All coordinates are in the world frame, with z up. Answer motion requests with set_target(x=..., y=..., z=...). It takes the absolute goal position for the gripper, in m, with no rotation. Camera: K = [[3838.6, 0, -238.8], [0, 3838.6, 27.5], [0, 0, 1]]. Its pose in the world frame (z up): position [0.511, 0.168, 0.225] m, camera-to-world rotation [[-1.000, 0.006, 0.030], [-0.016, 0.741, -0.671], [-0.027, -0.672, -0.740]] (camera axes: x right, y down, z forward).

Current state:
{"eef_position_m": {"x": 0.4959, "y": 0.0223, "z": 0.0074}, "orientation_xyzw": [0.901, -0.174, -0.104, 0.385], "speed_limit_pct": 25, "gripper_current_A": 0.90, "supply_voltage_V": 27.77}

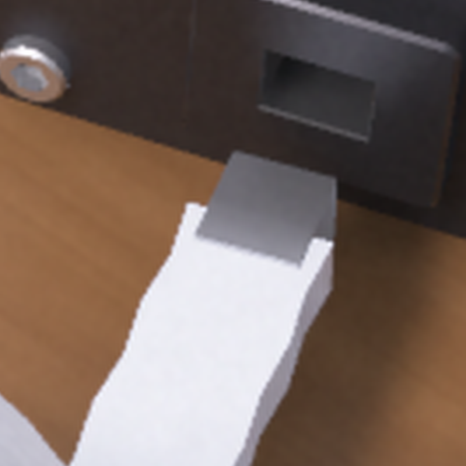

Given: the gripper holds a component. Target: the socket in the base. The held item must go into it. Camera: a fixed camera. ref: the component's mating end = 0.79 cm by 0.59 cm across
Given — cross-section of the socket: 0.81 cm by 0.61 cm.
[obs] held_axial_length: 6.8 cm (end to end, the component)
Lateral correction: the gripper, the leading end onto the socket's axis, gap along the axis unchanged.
set_target(x=0.4955, y=0.0225, z=0.0139)

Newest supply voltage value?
27.77 V
